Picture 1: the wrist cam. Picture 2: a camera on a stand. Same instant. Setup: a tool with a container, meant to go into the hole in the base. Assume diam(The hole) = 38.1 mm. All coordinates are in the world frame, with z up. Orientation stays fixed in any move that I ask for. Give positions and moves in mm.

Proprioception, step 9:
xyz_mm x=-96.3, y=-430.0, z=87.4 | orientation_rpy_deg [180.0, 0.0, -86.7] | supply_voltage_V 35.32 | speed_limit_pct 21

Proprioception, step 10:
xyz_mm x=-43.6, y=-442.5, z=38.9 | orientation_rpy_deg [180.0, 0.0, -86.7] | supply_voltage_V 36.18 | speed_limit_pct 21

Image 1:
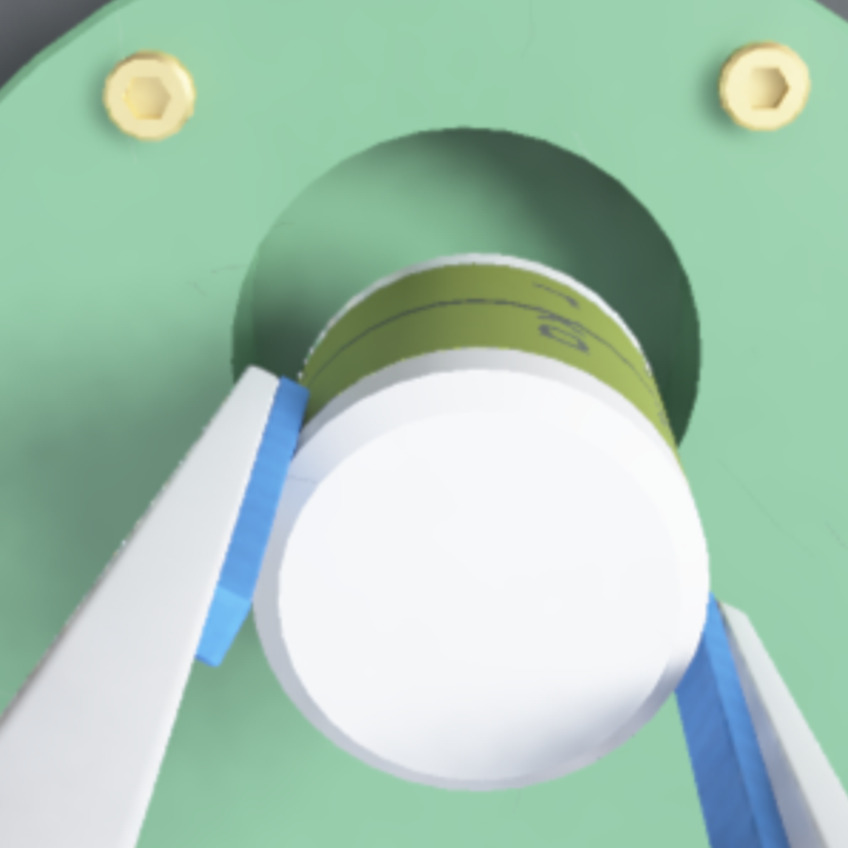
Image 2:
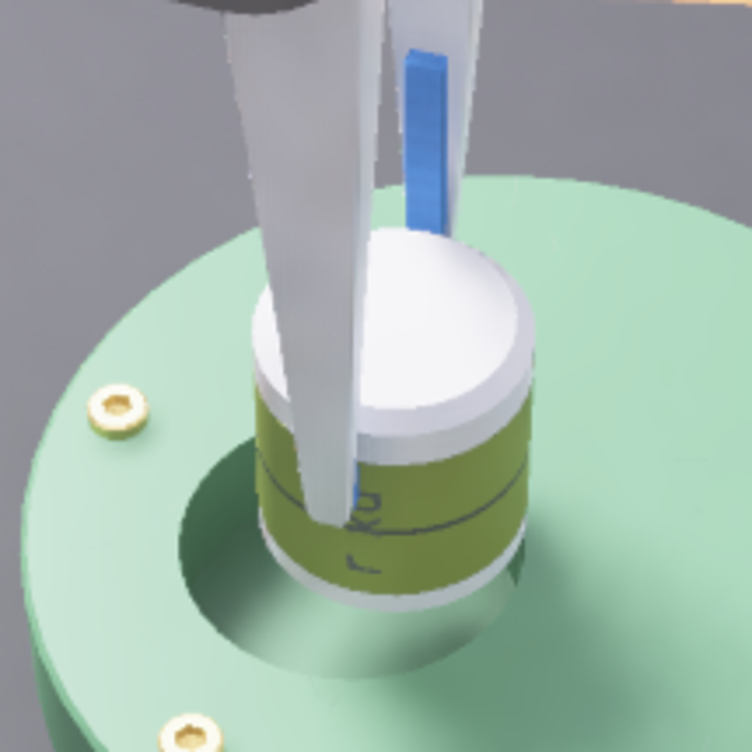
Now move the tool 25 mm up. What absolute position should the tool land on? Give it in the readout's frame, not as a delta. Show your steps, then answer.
Now at x=-43.6, y=-442.5, z=38.9
Move by x=0.0, y=0.0, z=25.0
x: -43.6 + 0.0 = -43.6
y: -442.5 + 0.0 = -442.5
z: 38.9 + 25.0 = 63.9
Final answer: x=-43.6, y=-442.5, z=63.9
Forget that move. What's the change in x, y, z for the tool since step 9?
x=52.7, y=-12.5, z=-48.5
